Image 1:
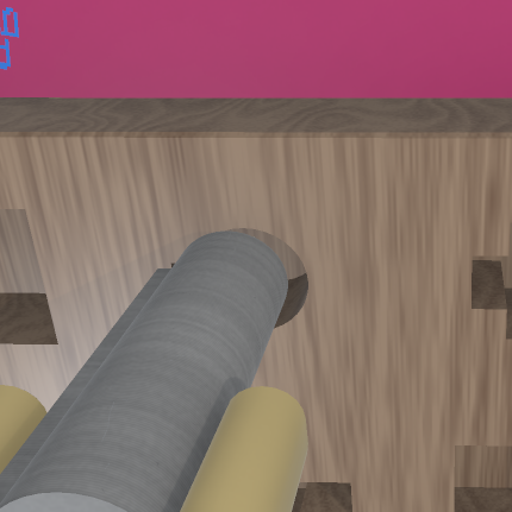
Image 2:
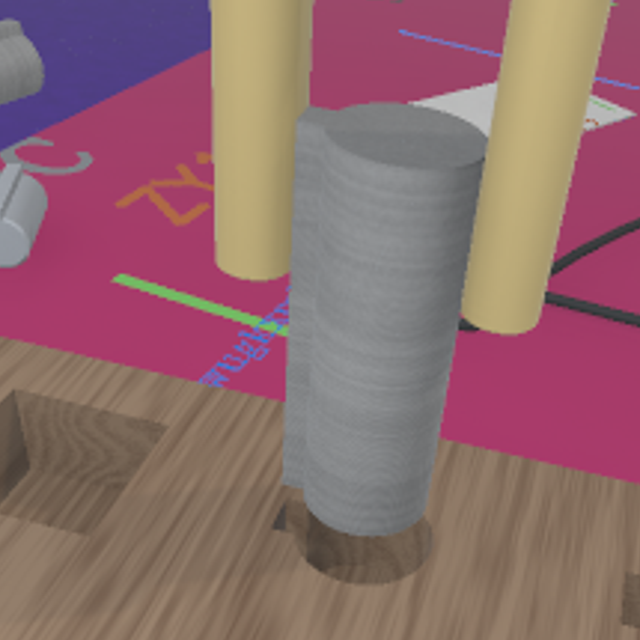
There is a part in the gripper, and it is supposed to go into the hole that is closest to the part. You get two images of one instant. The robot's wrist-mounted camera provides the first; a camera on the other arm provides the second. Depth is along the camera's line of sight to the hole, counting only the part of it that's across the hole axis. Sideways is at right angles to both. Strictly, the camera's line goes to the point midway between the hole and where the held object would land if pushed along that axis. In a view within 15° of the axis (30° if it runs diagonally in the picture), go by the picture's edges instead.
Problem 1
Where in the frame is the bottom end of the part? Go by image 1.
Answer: (232, 280)
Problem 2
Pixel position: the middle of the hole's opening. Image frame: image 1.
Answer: (249, 281)
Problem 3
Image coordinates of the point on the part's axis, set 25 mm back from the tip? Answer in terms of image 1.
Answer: (188, 361)
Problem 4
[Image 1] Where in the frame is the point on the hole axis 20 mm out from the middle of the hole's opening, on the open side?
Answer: (218, 340)
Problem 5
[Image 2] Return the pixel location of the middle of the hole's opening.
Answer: (364, 533)
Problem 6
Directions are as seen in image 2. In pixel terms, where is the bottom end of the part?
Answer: (365, 492)
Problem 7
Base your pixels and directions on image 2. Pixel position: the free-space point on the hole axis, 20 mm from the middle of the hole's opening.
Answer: (373, 442)
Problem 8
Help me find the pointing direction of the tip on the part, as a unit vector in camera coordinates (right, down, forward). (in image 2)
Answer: [-0.12, 0.74, 0.66]
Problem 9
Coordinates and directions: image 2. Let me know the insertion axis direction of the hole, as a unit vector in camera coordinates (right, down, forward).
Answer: [-0.10, 0.74, 0.67]
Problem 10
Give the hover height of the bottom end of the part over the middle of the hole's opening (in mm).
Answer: 5.9
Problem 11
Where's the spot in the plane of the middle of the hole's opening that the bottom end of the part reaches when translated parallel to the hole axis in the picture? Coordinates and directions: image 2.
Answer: (363, 518)
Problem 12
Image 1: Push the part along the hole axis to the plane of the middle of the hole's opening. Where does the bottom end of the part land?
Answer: (241, 265)
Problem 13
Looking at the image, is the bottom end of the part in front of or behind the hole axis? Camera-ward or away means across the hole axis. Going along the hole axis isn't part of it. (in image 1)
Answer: In front
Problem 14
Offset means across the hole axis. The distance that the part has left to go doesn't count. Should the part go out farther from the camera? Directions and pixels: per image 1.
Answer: Yes
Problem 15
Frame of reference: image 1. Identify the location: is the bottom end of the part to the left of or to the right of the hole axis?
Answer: Left
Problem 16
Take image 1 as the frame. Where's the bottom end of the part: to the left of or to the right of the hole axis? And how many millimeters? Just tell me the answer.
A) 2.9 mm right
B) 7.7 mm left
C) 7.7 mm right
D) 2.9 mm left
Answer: D
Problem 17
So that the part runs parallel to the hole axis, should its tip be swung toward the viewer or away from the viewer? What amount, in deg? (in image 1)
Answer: 1° toward
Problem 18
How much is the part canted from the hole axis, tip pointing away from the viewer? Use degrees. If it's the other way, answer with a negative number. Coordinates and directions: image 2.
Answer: 0
